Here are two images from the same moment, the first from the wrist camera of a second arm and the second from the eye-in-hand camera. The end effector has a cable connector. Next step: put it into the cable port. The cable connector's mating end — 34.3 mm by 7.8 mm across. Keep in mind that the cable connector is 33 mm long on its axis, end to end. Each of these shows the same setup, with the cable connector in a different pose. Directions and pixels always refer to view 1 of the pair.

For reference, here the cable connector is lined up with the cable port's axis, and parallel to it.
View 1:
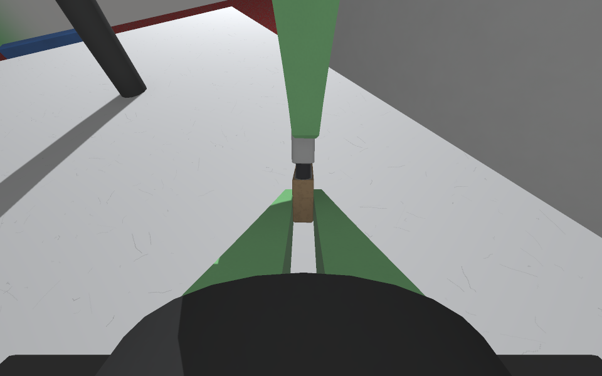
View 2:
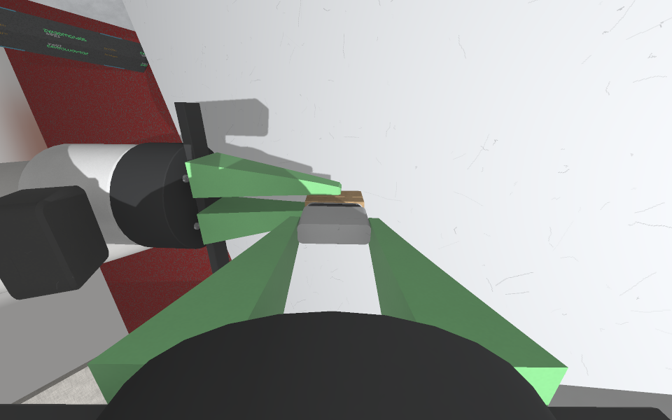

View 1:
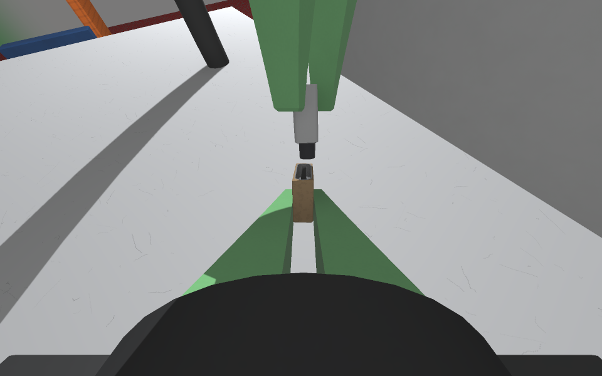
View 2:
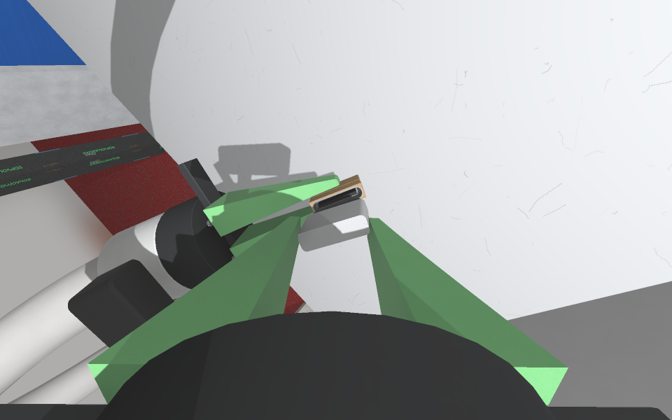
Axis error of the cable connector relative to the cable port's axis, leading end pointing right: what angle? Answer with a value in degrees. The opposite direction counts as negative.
+2.6
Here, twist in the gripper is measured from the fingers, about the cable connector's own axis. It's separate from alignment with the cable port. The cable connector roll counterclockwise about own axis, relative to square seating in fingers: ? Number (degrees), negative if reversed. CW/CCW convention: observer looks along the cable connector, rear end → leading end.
+21.5
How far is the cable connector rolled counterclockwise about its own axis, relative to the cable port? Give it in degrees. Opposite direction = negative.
-1.9
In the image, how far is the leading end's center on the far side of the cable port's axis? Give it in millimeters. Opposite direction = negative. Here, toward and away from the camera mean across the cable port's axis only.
-0.6
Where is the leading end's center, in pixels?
(308, 150)
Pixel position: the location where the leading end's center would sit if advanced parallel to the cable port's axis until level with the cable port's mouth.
(308, 170)
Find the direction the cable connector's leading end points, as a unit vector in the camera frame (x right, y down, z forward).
[0.04, 0.92, 0.40]

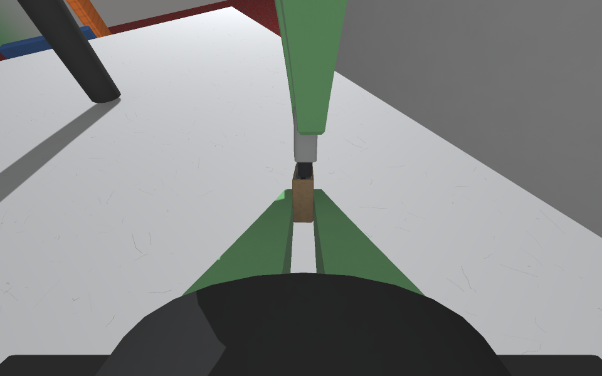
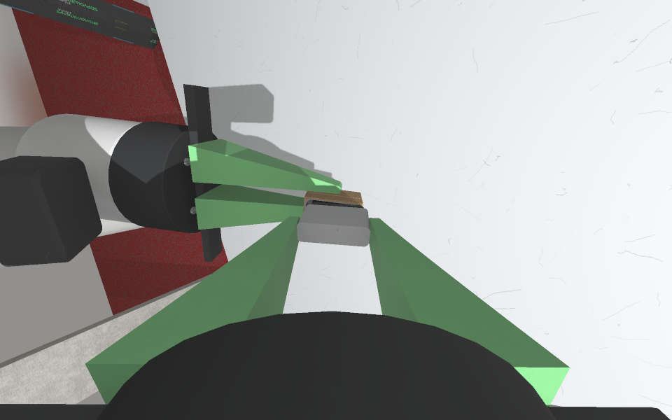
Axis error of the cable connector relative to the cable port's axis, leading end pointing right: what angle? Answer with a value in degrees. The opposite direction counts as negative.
-0.9
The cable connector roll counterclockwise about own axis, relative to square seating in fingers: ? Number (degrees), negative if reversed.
-1.5
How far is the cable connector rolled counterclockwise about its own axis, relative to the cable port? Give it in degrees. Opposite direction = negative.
+4.2
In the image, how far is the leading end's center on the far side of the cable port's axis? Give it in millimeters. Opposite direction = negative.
+3.0
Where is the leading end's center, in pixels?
(303, 167)
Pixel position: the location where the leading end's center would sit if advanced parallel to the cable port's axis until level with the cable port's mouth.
(303, 169)
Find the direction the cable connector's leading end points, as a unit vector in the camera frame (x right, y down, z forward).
[-0.02, 0.93, 0.37]
